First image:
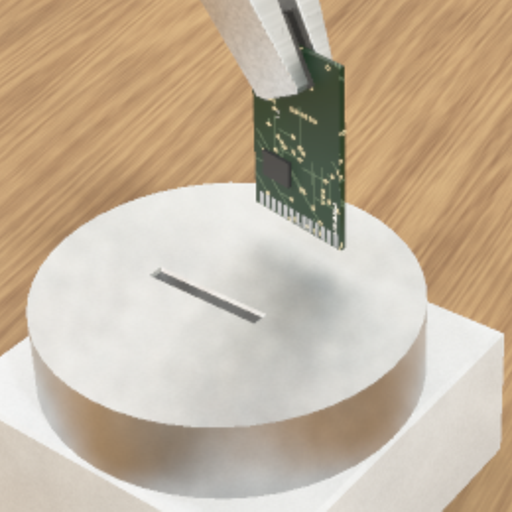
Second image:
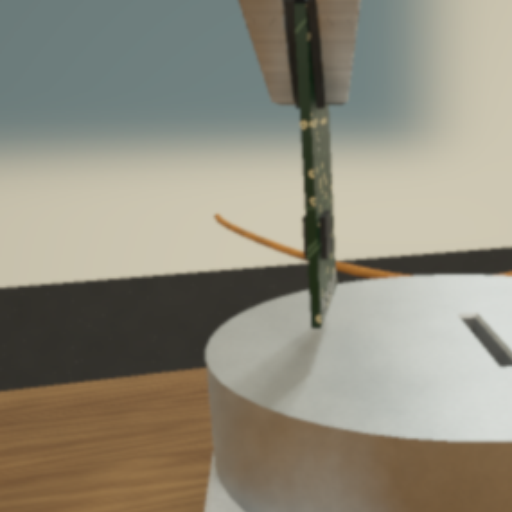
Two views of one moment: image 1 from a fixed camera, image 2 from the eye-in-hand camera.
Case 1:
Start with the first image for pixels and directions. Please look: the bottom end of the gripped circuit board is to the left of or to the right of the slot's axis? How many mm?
21.7 mm right

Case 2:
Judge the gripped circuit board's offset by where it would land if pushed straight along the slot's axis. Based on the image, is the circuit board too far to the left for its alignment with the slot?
No

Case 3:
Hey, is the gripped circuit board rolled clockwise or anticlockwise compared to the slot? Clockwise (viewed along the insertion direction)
Clockwise

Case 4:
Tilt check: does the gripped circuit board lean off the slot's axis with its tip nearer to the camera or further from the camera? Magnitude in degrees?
0 deg

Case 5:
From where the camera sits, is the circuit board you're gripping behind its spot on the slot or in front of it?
Behind

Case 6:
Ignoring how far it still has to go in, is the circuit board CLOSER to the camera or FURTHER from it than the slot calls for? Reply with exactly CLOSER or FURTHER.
FURTHER
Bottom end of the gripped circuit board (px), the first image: (299, 225)
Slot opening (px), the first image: (206, 294)
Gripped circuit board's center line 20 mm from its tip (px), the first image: (298, 150)
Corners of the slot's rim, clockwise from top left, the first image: (153, 275), (161, 269), (261, 314), (253, 321)
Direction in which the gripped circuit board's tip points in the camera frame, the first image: [0.05, 0.88, 0.47]
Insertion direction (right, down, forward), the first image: [0.06, 0.88, 0.47]
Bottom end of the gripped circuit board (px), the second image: (325, 305)
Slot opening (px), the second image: (487, 337)
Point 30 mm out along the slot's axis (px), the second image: (491, 158)
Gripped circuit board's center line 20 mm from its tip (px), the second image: (319, 187)
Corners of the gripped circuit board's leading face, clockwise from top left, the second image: (328, 286), (336, 286), (321, 328), (311, 328)
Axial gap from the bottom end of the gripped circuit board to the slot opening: 5.4 mm
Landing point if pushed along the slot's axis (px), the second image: (326, 336)
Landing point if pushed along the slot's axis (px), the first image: (300, 244)
